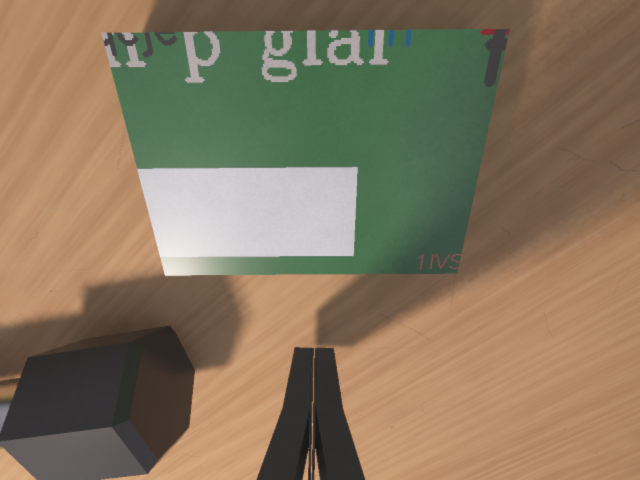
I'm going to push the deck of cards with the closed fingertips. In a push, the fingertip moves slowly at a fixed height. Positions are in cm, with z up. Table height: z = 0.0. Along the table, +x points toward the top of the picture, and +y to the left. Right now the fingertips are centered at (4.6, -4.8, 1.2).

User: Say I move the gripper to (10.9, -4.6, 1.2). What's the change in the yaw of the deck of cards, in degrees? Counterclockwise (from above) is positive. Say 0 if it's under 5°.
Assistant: 0
